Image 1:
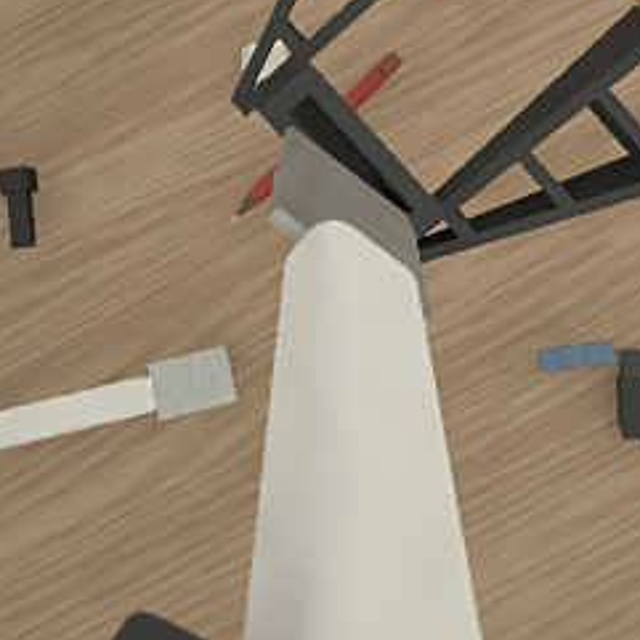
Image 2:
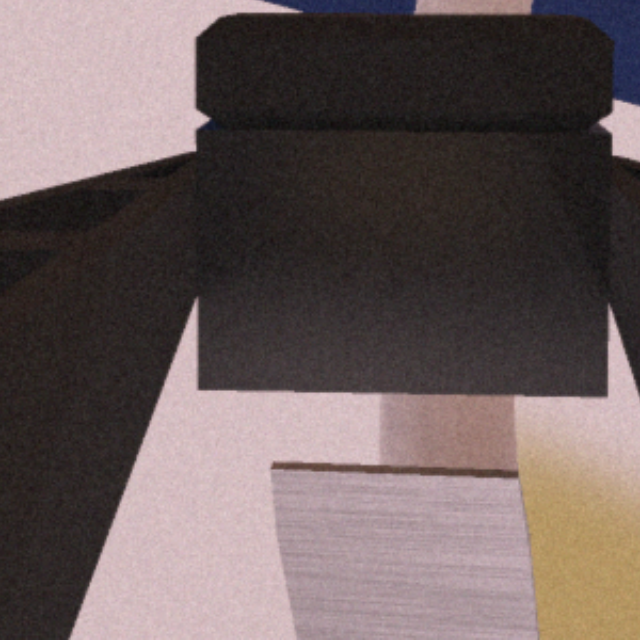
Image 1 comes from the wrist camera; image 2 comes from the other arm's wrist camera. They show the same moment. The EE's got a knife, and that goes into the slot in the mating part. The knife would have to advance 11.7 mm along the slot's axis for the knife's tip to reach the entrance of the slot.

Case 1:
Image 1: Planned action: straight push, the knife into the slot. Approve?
Not yet. Tilt the knife's back end 5° to the right and 14° toward the top of the picture, pivoting on its leading end. Twist it 9° clockwise, as seen from its back end. Move the knife 2.1 mm to the right. Then slide it straight in.
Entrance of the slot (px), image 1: (352, 162)
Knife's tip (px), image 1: (347, 173)
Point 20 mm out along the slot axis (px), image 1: (366, 175)
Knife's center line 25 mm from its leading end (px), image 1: (349, 234)
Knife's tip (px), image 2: (391, 469)
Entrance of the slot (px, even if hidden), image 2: (402, 362)
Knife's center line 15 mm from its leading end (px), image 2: (408, 588)
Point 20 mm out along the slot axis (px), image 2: (400, 564)
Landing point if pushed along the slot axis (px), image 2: (392, 353)
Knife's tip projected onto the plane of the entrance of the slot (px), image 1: (340, 165)

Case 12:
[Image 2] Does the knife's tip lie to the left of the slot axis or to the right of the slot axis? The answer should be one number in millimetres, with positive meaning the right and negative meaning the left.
-1.0
